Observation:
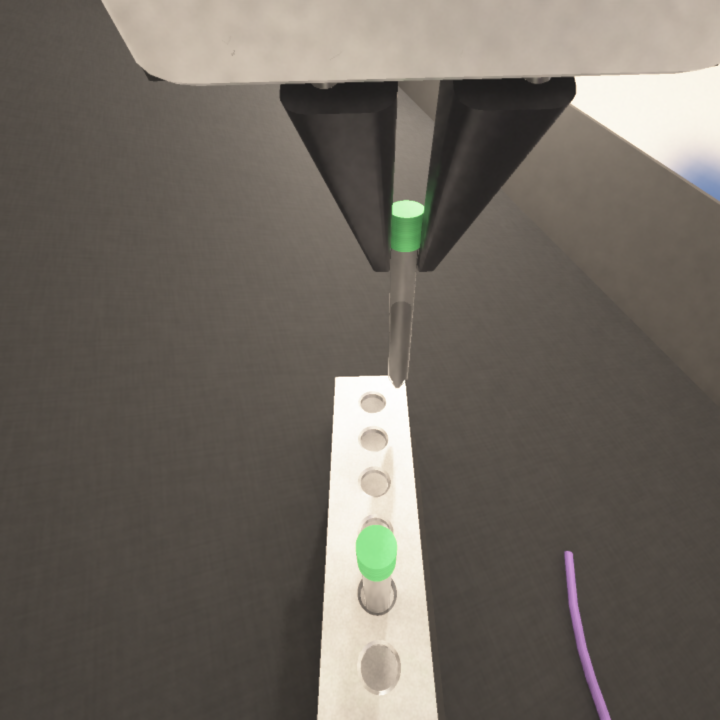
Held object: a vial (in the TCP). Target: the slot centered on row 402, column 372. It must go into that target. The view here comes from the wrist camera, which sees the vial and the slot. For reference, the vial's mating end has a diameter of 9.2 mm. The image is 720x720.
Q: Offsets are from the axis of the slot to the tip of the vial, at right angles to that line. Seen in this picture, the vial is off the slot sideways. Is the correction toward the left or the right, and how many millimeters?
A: Toward the left, 12.0 mm
